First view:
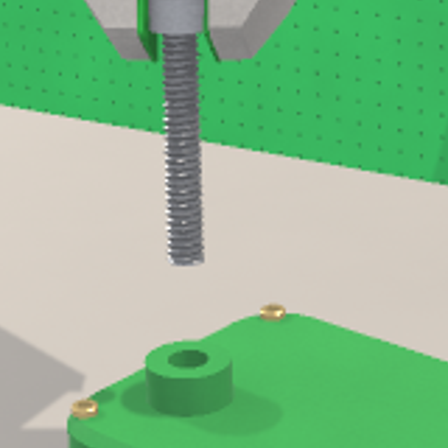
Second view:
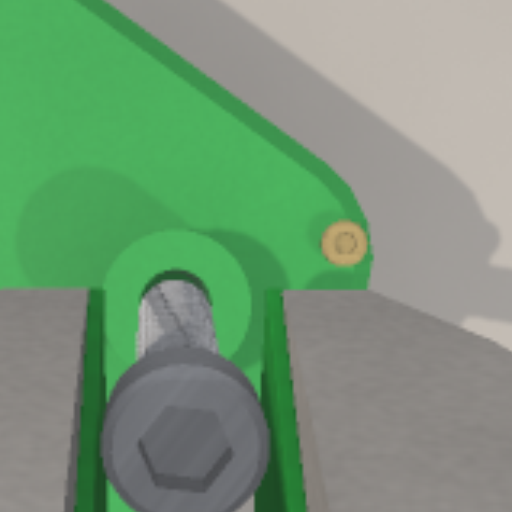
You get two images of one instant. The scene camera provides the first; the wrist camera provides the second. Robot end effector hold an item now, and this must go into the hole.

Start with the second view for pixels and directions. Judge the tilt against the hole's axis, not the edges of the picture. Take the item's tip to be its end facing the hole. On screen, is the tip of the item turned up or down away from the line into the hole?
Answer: up

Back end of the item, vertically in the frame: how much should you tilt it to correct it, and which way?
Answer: 9°, up

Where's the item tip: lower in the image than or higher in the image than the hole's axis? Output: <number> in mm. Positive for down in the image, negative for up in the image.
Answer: 0

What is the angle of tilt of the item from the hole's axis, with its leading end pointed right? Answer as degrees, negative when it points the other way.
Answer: 0

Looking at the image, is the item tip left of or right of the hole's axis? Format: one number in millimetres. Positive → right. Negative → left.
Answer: 0

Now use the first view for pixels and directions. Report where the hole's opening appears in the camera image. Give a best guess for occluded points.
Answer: (188, 359)

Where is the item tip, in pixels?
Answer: (185, 261)

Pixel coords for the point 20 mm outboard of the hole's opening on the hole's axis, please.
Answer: (182, 244)

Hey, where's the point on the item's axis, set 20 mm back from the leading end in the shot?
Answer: (182, 137)

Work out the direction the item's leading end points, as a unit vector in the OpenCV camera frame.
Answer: [0.03, 0.97, 0.23]

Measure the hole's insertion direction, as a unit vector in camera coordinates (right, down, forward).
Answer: [0.06, 0.92, 0.38]

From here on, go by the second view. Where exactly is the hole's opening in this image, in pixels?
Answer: (175, 305)

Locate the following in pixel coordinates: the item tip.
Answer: (174, 314)

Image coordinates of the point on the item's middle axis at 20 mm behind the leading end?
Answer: (178, 364)

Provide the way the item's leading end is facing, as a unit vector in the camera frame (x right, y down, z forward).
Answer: [0.03, -0.20, 0.98]

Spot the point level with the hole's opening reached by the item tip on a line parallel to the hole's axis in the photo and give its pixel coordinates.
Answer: (171, 310)

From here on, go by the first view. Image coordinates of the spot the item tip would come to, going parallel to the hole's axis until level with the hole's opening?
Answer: (191, 357)

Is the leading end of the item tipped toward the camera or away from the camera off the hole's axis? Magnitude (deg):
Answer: 9 deg toward
